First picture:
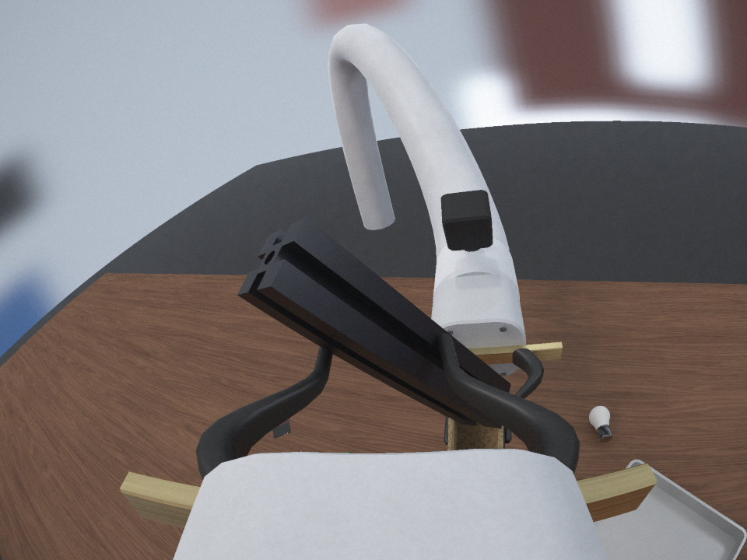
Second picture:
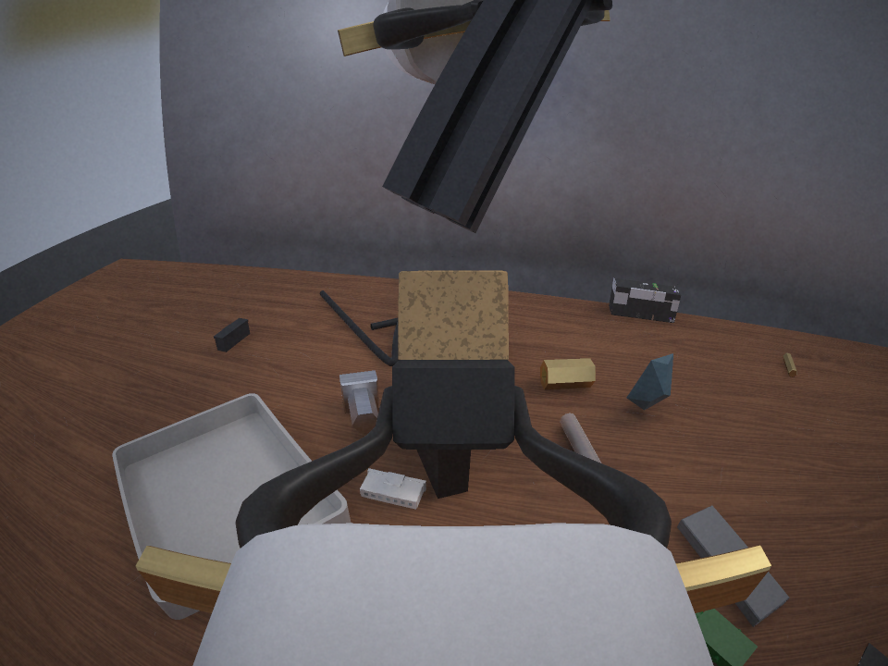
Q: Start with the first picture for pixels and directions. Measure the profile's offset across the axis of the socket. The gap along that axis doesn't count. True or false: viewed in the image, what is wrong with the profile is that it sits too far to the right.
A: True

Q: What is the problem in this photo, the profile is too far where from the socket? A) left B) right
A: B

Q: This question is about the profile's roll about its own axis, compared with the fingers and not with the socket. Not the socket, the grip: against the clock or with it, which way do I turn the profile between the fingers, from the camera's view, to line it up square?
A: against

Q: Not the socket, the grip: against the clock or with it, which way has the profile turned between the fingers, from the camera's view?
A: with

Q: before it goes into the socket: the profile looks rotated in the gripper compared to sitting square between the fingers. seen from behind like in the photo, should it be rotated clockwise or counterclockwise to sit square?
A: counterclockwise

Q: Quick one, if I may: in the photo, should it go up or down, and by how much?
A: Down, 11.9 mm

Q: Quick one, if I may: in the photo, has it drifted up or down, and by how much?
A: Up, 11.9 mm

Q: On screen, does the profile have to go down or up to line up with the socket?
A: Down

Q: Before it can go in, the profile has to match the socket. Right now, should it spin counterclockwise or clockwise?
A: counterclockwise

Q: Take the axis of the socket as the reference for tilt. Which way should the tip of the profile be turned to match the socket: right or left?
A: Left

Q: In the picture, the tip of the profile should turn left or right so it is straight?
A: left

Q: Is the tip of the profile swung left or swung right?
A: It's swung right.

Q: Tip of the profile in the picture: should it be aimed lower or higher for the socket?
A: higher
